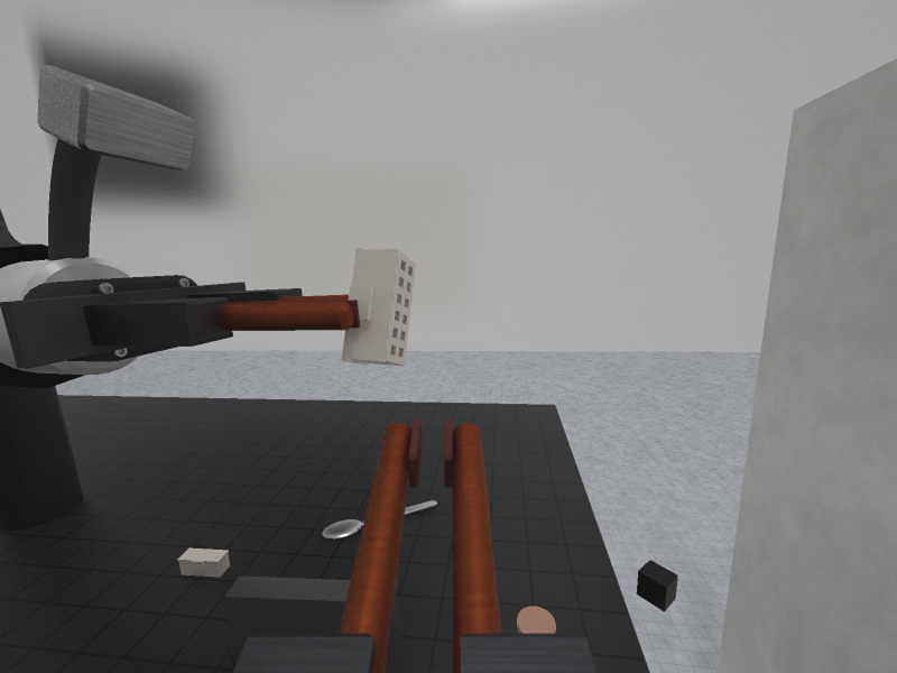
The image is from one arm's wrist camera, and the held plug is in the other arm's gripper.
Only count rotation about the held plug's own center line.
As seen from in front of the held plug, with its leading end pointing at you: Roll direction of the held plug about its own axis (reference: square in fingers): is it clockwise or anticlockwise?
Clockwise
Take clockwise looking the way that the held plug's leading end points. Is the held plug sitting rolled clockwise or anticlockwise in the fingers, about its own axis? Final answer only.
Anticlockwise
